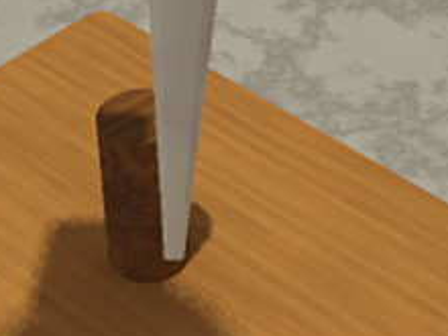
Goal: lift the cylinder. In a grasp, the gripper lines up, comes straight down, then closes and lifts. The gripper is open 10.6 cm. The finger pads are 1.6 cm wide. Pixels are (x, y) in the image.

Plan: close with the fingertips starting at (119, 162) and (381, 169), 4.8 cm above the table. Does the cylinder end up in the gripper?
No.
